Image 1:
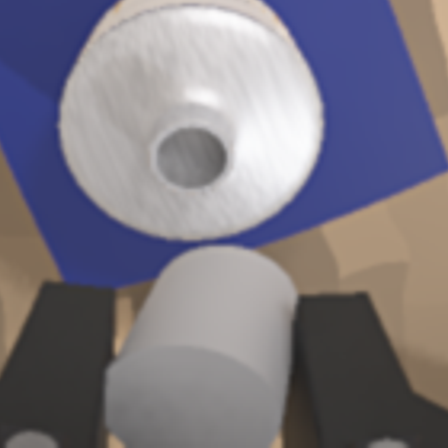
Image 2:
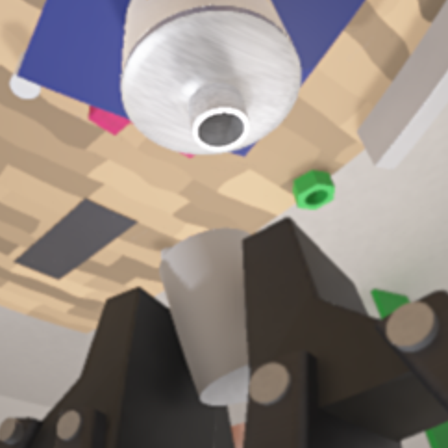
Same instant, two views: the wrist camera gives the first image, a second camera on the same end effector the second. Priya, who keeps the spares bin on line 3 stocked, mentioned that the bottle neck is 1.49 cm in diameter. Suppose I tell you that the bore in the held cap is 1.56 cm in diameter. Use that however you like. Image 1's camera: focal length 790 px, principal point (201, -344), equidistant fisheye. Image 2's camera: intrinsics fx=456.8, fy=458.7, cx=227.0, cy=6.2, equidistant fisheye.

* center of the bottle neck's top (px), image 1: (191, 158)
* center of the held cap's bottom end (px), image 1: (225, 304)
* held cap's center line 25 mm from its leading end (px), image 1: (189, 408)
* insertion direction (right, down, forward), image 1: [-0.02, 0.25, 0.97]
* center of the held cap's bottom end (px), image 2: (208, 259)
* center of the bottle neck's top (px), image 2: (221, 130)
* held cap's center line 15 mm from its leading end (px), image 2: (235, 326)
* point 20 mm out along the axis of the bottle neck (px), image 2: (234, 192)
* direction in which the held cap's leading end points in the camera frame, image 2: [-0.32, -0.37, 0.87]
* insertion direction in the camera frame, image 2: [-0.15, -0.47, 0.87]
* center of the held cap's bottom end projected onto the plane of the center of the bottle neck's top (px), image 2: (189, 124)
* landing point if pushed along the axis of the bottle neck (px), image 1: (216, 194)
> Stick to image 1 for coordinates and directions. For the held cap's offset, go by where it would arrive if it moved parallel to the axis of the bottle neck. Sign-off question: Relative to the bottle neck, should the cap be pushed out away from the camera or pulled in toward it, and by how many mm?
In toward the camera, 7 mm
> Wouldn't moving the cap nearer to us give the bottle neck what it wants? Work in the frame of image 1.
Yes
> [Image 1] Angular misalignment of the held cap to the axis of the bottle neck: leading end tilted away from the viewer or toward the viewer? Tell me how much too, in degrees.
away, 3°
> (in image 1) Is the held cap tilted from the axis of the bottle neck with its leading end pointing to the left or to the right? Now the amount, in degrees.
right, 11°
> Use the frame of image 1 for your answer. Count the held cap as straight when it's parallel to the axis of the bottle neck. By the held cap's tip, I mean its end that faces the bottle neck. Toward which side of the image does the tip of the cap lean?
Right
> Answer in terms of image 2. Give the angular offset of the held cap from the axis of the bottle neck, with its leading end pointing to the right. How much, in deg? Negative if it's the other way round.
-11
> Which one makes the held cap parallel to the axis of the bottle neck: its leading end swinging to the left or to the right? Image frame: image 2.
right
